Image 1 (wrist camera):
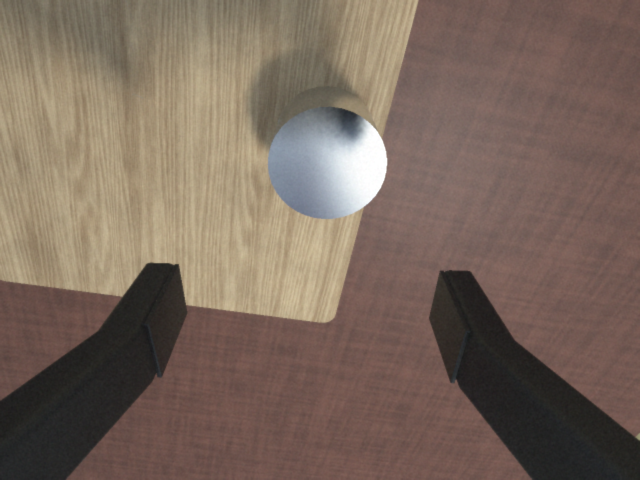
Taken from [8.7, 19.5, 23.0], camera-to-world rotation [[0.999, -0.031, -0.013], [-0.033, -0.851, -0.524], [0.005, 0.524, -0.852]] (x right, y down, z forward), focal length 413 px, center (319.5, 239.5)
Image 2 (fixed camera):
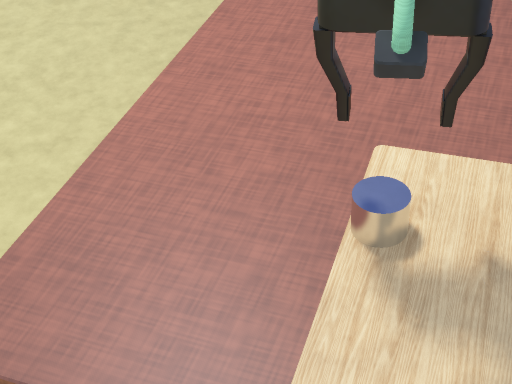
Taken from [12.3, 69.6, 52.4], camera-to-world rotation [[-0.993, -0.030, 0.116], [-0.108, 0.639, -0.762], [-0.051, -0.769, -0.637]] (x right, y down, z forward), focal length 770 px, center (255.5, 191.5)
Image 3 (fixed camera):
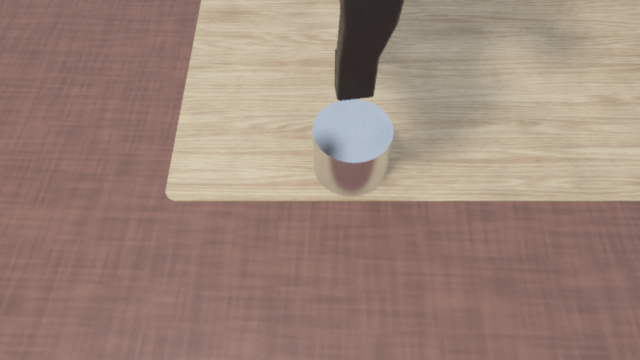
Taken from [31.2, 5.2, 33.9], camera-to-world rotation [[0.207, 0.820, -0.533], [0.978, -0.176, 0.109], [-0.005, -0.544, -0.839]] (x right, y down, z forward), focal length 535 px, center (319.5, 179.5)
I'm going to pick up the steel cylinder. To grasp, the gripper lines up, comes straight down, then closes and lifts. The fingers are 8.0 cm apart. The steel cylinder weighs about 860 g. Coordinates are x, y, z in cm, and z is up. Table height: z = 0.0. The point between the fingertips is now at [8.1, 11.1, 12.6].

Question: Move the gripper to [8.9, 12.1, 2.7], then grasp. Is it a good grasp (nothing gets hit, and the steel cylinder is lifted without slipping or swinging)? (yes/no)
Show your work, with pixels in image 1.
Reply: Open fingertips: [249, 152] and [406, 157]
Their height above the table: 2.7 cm
Way in: clear.
The fingers overlap it by 1.7 cm from their tips.
Width at the pads: 5.6 cm
Once gripped, the pads press on it head-on.
Weight: about 860 g
Center of mass: [326, 151], 0.1 cm horizontally from the middle of where it's gripped
The pads can hold that.
Answer: yes
